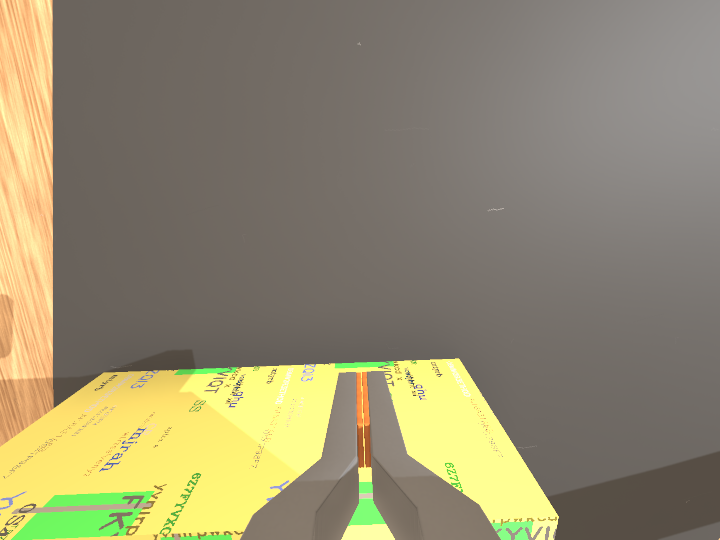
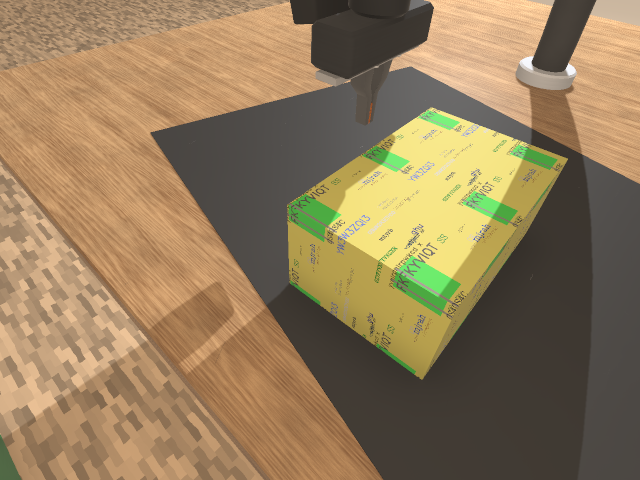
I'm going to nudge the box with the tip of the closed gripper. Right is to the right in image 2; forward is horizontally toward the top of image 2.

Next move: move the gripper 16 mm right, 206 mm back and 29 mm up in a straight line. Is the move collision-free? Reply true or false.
false
